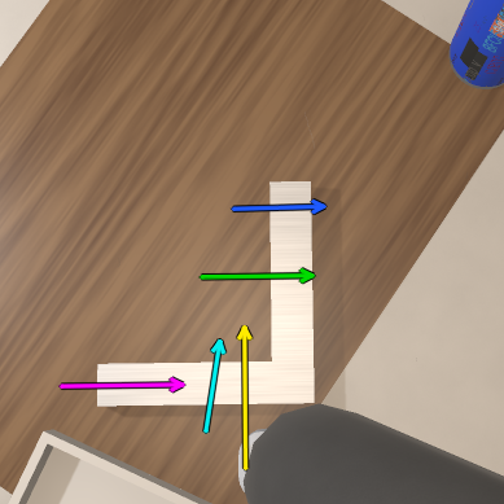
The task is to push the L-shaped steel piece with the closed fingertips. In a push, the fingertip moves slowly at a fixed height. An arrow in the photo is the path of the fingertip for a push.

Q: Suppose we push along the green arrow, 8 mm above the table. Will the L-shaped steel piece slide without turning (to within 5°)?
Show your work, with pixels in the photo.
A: The push goes from (202, 277) to (312, 275).
In the photo, it goes mostly right.
The center of mass is at (246, 331).
The push's line passes above the center of mass.
Pushing right, above the center of mass, turns it clockwise.
Answer: No.
